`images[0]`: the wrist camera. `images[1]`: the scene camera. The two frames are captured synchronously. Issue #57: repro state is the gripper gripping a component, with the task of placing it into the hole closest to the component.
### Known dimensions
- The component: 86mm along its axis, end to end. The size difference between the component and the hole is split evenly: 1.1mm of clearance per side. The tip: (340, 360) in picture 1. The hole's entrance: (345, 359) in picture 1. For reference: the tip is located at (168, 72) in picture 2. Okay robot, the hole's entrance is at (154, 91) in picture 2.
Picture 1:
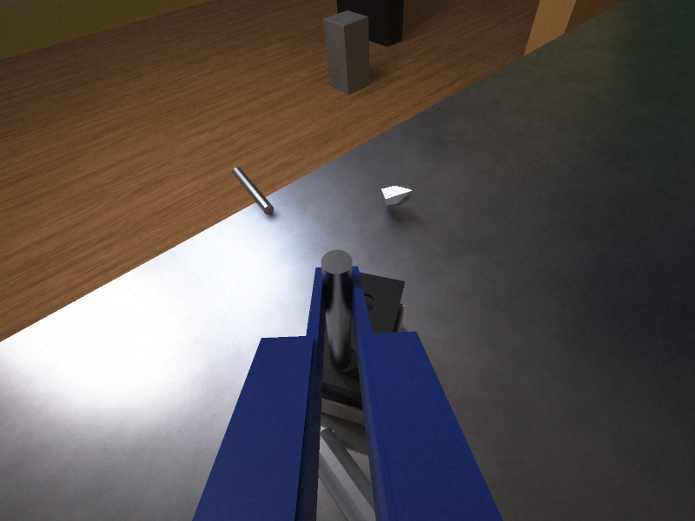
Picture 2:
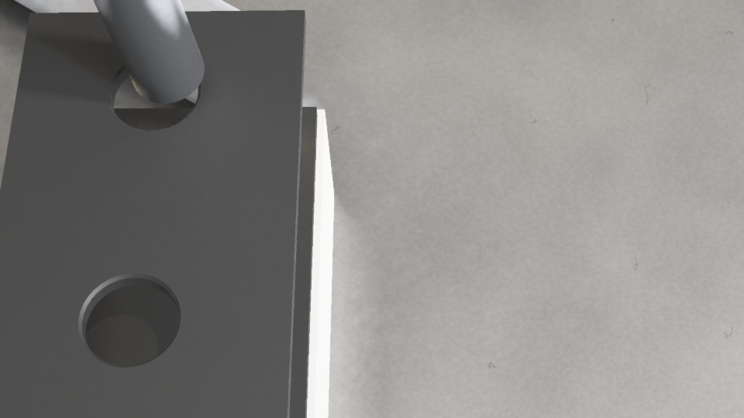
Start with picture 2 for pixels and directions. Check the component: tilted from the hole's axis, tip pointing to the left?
No
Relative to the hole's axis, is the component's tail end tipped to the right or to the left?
Left
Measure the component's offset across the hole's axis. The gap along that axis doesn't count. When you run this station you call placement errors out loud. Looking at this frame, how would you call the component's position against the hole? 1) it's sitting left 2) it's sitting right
2
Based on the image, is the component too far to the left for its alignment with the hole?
No
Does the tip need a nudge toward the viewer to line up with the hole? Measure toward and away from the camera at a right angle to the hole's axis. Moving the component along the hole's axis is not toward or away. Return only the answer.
Yes
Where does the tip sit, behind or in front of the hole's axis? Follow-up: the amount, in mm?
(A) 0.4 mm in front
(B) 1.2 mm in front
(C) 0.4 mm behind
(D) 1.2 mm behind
D
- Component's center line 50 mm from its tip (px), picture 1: (338, 313)
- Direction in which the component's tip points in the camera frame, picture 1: [0.00, 0.64, 0.77]
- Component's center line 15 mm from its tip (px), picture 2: (143, 14)
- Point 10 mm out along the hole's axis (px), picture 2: (142, 53)
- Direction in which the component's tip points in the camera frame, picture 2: [0.10, 0.46, 0.88]
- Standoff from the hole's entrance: 2.2 mm
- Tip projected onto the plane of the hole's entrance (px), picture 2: (170, 80)
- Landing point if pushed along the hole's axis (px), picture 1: (340, 361)
